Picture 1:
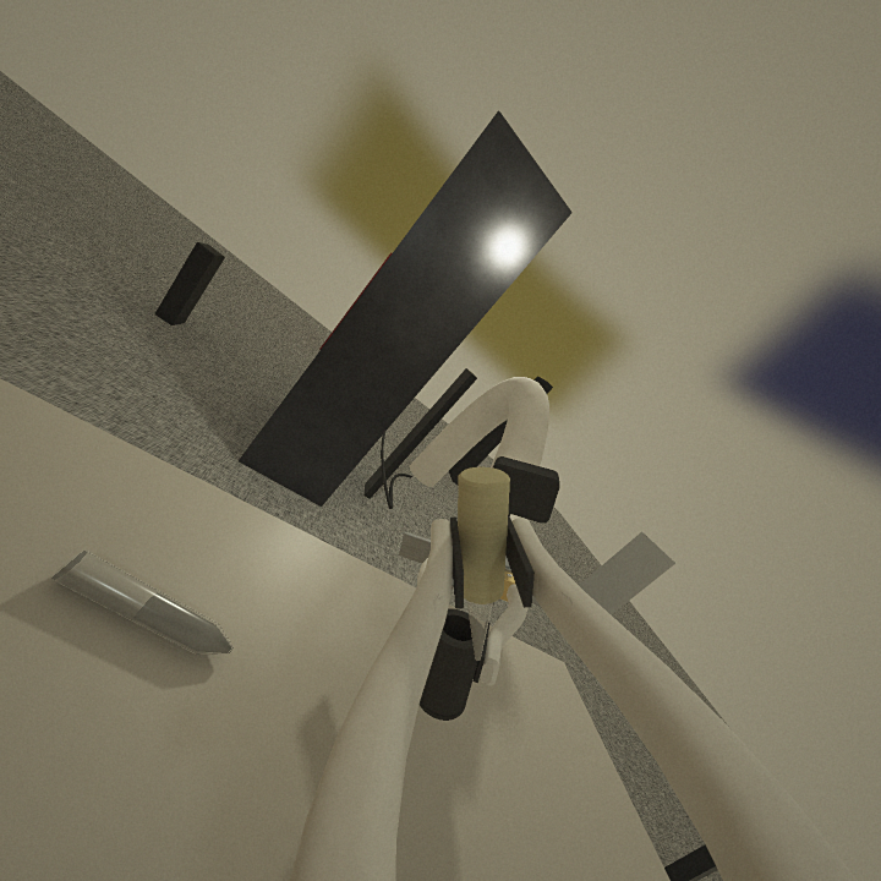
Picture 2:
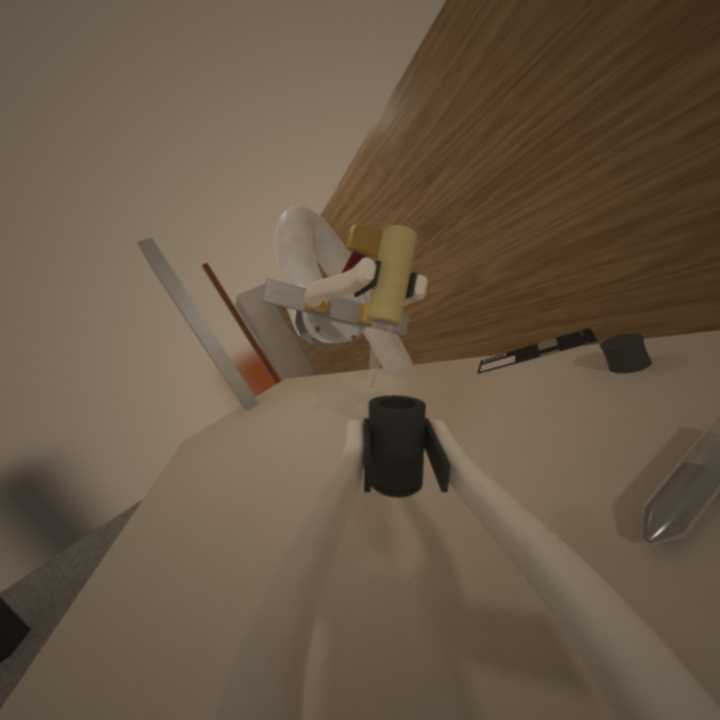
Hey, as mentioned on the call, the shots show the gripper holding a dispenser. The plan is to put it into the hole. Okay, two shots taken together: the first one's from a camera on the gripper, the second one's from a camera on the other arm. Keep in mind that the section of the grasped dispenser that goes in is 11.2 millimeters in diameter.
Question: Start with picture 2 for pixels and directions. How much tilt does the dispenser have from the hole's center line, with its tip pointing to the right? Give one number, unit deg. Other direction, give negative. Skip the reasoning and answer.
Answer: -10.2

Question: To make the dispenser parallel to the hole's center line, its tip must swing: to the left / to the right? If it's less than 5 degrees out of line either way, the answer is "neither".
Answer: right

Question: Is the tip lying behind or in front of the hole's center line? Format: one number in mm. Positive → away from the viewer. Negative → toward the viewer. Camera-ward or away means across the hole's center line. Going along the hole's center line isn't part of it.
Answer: 16.4

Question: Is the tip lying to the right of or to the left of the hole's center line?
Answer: left

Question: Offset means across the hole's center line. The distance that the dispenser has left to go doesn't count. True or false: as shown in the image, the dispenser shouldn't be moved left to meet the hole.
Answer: True

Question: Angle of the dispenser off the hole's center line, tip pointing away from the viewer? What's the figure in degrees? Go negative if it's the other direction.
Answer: -10.2

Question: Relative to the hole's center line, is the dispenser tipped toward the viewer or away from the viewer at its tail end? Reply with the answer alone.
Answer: away
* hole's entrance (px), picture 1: (458, 627)
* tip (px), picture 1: (477, 658)
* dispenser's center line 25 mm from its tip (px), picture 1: (479, 606)
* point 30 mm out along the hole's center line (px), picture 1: (474, 568)
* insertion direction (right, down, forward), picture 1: [-0.22, 0.96, 0.16]
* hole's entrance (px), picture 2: (396, 403)
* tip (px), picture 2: (370, 386)
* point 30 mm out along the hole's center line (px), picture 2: (398, 334)
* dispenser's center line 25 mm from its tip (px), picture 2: (379, 337)
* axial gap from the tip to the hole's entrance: 3.1 mm
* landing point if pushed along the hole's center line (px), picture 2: (370, 392)
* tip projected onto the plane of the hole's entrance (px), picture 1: (475, 665)

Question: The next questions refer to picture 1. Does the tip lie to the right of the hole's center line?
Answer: yes

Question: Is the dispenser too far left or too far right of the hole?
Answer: right

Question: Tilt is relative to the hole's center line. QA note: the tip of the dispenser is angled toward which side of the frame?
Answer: Right

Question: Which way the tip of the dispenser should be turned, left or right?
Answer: It should be turned to the left.
